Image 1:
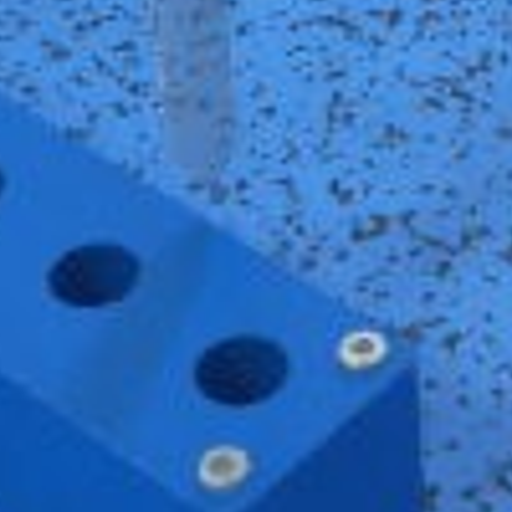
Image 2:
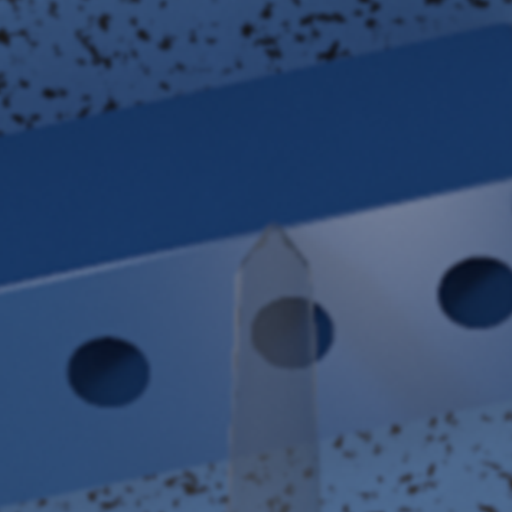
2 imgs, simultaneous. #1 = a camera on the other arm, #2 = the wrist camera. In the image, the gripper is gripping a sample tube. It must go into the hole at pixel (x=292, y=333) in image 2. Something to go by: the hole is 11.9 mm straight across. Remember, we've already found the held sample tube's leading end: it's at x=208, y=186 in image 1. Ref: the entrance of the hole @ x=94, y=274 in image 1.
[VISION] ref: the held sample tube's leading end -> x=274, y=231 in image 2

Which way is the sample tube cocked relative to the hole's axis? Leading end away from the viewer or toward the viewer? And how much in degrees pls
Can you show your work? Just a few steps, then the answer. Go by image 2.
If it were straight, the sample tube would be seen about 39° from end-on
It's seen about 38° from end-on
Its rear end leans 39 - 38 = 1° toward the viewer, so its leading end points away from the viewer
So: 1 degree away

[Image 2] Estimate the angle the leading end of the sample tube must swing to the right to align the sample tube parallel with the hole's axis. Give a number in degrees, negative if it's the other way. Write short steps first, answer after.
Leading end at x=274, y=231
30 mm back along its center line: x=274, y=419
If it were straight, that would be at x=274, y=422
The difference has a component of 0.0 px to the left
At about 9.02 px/mm, that's 0.0 / 9.02 = 0.0 mm
Its rear end leans asin(0.0 / 30) = 0° that way
So: 0

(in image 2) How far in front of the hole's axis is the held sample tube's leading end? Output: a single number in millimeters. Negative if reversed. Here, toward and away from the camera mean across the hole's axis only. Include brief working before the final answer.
Image 2: leading end at x=274, y=231, hole at x=292, y=333
Image 1: leading end at x=208, y=186, hole at x=94, y=274
Let g be the gap along the axis, d the offset away from image 2's camera, and s the offset to the right in image 2
s ≈ -2.4 mm
In image 2 it looks -11.8 mm out along the axis: 0.67 g + 0.74 d + 0.01 s = -11.8
In image 1 it looks 8.8 mm out along the axis: 0.72 g - 0.26 d - 0.64 s = 8.8
Solving: g = 3.3 mm, d = -18.9 mm
So: 18.9
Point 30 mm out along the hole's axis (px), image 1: x=64, y=99
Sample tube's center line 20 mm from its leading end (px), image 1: x=195, y=70
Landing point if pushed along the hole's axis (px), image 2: x=274, y=215
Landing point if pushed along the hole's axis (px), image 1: x=210, y=203
